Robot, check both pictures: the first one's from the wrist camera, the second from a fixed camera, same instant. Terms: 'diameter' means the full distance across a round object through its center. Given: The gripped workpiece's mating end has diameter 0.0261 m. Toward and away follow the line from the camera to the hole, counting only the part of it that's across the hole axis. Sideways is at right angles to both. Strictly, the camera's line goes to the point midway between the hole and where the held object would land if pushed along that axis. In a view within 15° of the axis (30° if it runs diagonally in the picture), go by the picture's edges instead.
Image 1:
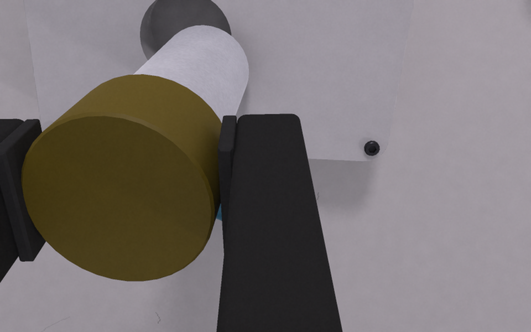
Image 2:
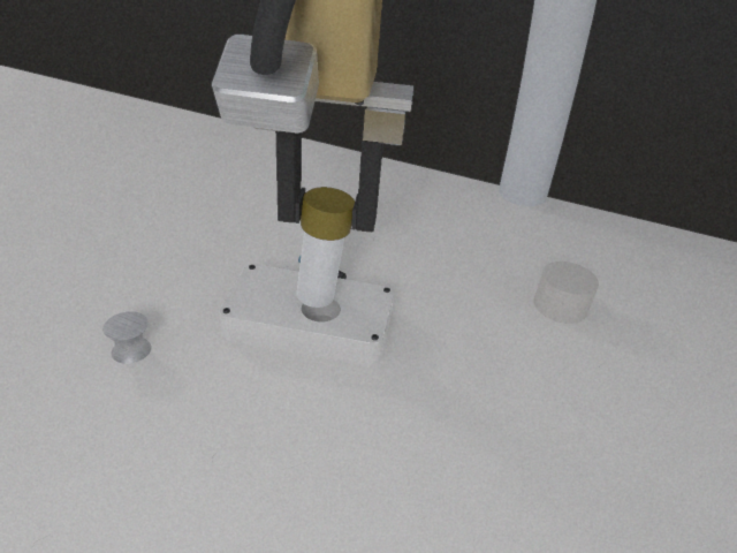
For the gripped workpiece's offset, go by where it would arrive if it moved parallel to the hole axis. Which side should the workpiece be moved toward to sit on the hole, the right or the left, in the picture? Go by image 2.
right
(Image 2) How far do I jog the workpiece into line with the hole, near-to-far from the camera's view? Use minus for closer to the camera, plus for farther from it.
-9.0 mm
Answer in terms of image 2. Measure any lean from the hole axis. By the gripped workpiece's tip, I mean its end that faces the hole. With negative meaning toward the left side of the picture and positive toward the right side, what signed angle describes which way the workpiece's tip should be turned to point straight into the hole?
+6°
